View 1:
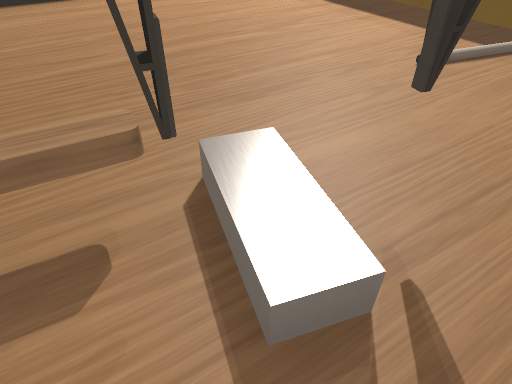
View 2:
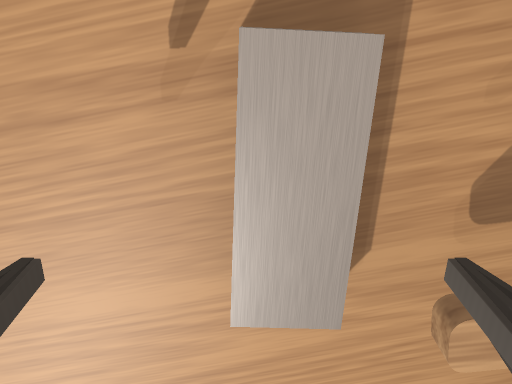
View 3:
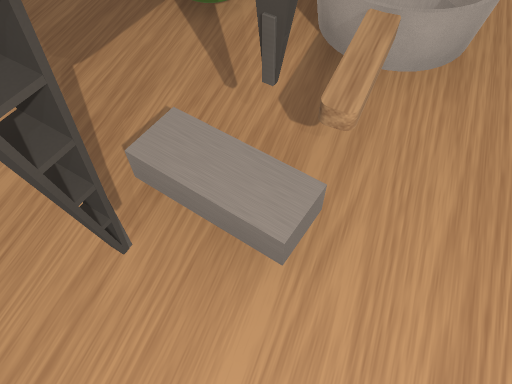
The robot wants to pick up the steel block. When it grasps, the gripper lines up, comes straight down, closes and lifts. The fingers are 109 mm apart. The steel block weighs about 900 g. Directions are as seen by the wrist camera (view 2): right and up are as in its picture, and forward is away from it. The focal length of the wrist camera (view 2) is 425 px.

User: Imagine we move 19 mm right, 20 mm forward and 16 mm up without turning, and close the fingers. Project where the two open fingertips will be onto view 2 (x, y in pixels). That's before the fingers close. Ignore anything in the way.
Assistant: (135, 205) and (476, 206)

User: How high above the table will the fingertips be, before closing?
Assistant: 34 mm

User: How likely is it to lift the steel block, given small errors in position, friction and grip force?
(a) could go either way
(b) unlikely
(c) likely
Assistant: b
